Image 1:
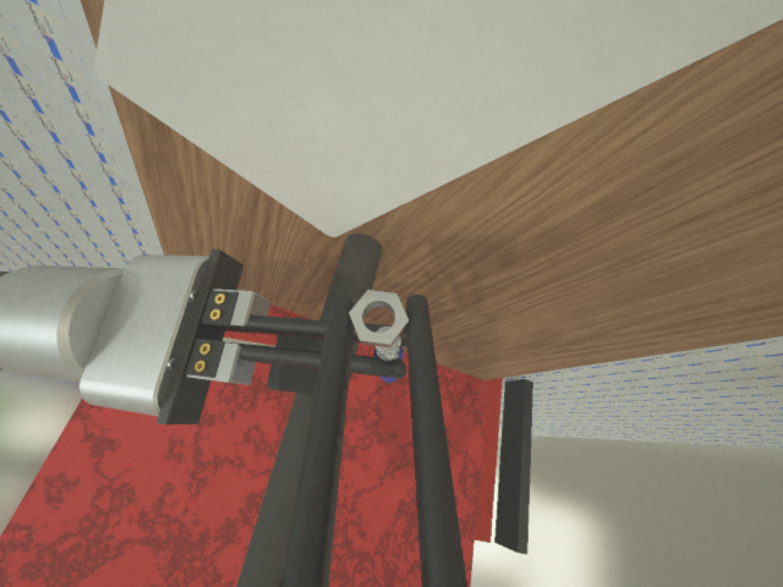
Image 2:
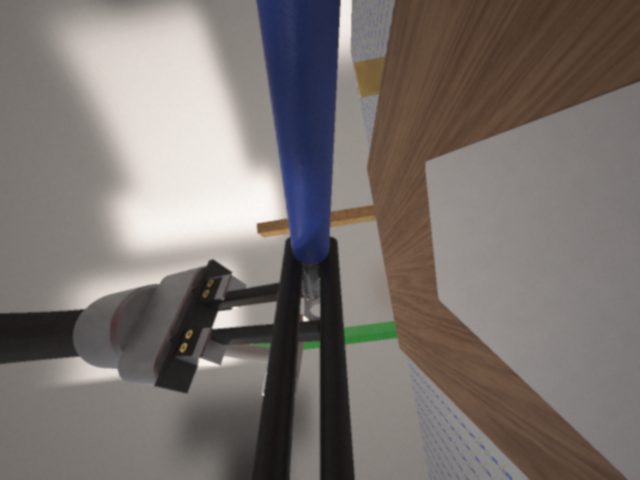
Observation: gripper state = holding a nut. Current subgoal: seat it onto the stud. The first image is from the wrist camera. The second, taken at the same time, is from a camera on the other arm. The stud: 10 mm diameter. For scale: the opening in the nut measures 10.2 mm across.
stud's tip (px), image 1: (387, 339)
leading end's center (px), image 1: (379, 322)
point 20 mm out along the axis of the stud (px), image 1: (386, 327)
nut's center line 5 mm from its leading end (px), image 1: (379, 318)
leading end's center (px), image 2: (319, 307)
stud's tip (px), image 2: (312, 291)
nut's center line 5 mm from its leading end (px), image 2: (319, 310)
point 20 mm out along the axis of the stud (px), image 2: (313, 307)
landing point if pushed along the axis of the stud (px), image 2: (319, 297)
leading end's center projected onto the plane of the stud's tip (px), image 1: (380, 329)
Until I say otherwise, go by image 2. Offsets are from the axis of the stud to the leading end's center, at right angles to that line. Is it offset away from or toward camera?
Toward
